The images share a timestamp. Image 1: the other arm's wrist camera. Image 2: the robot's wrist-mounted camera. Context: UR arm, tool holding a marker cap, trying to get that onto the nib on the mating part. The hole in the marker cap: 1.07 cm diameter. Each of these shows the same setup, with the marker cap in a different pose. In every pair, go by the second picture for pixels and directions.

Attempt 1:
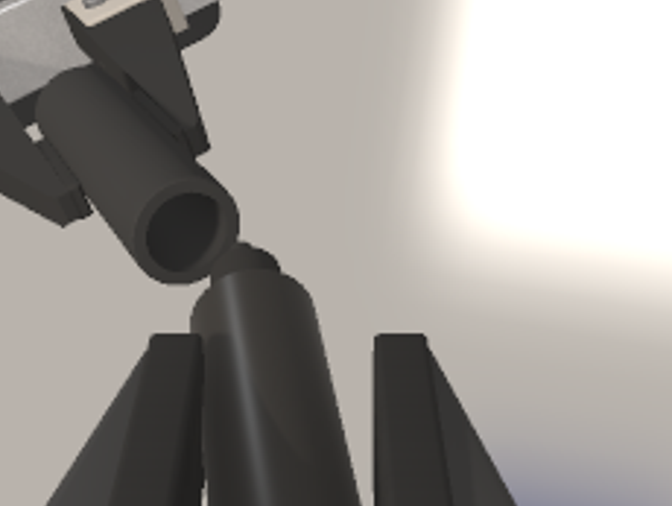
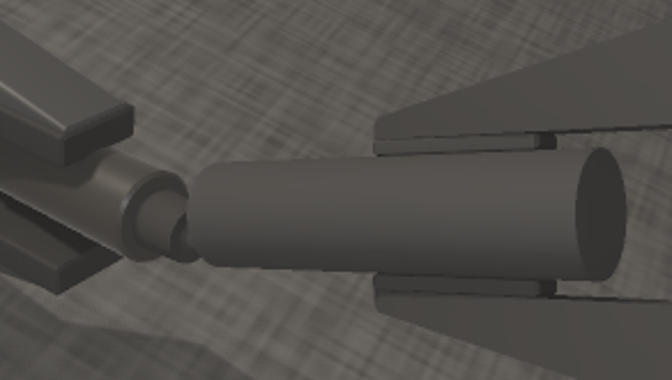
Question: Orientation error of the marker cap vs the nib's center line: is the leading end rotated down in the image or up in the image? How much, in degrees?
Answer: down, 18.4°
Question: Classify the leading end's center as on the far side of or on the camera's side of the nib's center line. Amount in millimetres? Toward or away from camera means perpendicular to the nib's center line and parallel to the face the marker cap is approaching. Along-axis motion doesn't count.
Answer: camera's side, 5.2 mm
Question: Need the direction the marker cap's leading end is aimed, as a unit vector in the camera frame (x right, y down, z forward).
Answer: [-0.77, 0.00, 0.64]

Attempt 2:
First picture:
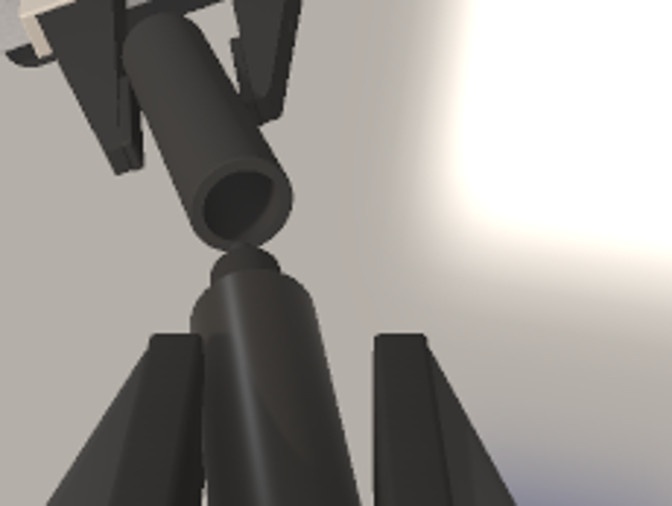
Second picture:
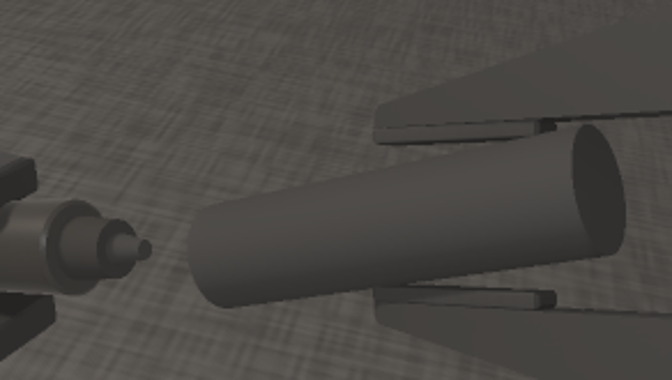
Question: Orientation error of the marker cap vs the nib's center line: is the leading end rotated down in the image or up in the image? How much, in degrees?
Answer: down, 9.1°
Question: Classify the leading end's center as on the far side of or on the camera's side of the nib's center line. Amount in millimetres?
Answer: far side, 1.9 mm
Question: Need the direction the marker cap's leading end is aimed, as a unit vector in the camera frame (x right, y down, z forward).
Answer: [-0.76, 0.16, 0.63]

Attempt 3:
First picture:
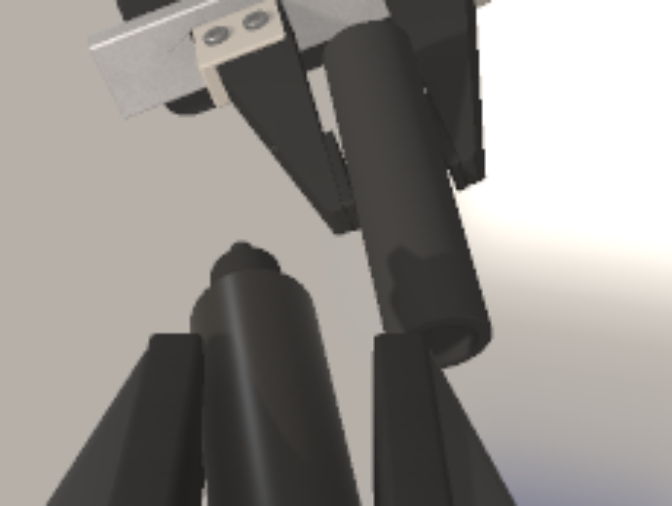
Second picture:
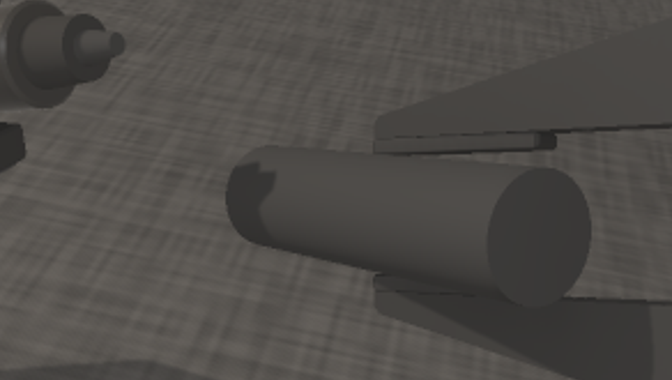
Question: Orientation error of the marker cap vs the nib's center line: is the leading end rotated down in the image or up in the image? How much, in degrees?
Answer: up, 3.3°
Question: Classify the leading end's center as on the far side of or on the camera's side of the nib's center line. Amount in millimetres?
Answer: far side, 25.7 mm
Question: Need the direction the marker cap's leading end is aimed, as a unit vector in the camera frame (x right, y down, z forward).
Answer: [-0.48, -0.09, 0.87]

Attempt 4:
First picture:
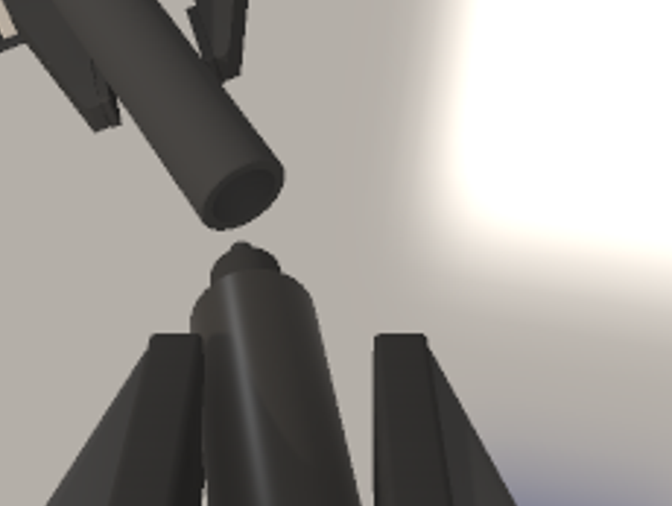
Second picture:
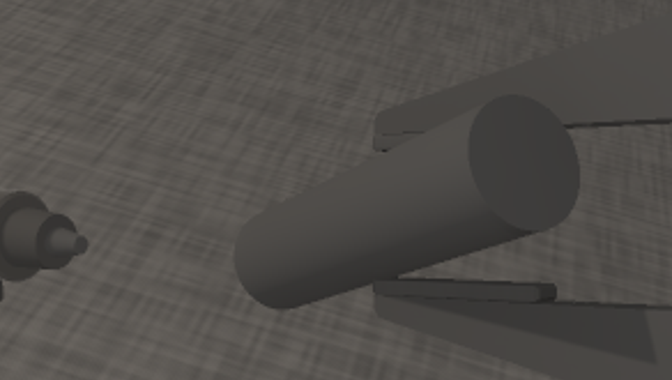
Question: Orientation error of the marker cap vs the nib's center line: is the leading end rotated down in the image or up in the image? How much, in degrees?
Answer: down, 14.1°
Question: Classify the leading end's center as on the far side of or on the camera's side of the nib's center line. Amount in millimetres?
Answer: far side, 10.9 mm
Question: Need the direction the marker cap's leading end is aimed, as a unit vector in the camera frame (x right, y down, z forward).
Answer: [-0.43, 0.22, 0.88]
